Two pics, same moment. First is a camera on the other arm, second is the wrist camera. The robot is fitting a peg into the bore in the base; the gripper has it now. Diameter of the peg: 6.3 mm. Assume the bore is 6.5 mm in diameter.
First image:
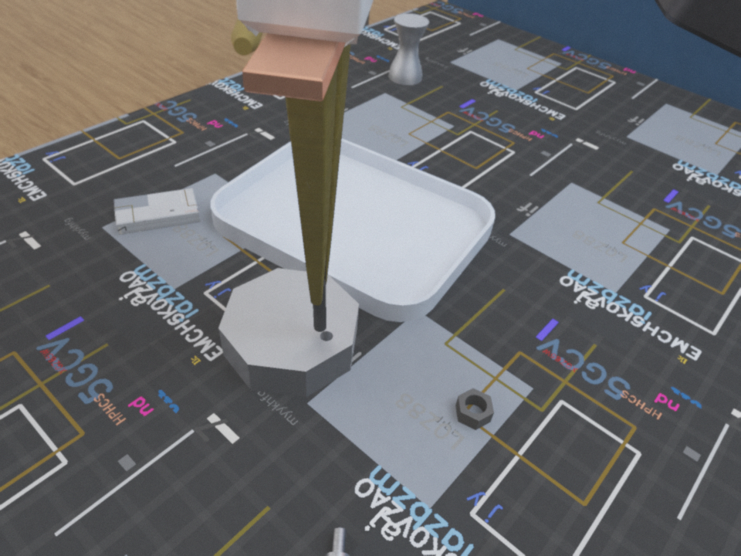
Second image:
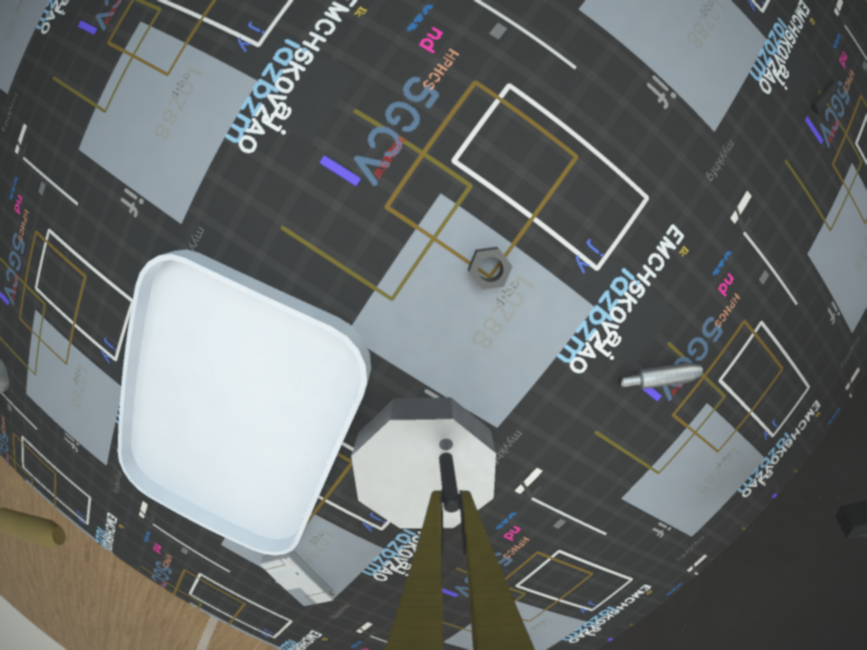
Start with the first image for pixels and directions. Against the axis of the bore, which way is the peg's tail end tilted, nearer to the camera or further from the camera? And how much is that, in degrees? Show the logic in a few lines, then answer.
If it were straight, the peg would be seen about 41° from end-on
It's seen about 38° from end-on
Its tail end leans 41 - 38 = 3° nearer to the camera, so its tip points further from the camera
Final answer: 3° nearer
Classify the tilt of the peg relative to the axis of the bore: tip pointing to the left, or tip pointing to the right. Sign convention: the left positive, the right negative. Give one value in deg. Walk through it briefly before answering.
Tip at (320, 327)
10 mm back along its center line: (319, 314)
If it were straight, that would be at (320, 314)
The difference has a component of 0.5 px to the left
At about 2.12 px/mm, that's 0.5 / 2.12 = 0.2 mm
Its tail end leans asin(0.2 / 10) = 1° that way, so its tip points to the right
Final answer: -1
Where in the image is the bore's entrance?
(326, 336)
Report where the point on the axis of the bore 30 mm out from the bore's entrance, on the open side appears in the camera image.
(327, 293)
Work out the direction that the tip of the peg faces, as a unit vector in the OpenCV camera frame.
[-0.04, 0.68, 0.73]
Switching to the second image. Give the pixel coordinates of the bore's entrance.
(446, 444)
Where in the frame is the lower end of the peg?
(445, 456)
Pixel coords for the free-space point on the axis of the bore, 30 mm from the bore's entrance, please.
(447, 486)
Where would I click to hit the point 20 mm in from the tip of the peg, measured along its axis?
(449, 485)
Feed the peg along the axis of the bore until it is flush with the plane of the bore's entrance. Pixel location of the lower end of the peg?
(445, 450)
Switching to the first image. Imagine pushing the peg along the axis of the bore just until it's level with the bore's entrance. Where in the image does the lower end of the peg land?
(320, 334)
